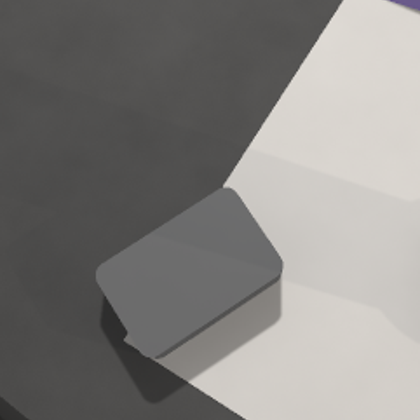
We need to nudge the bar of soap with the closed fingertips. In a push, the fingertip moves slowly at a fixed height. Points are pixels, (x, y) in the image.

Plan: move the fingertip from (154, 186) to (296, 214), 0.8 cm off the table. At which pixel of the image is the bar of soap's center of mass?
(191, 273)

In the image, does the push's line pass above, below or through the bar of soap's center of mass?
Above it

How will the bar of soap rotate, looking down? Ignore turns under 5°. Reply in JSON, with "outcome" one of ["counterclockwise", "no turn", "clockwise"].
{"outcome": "clockwise"}
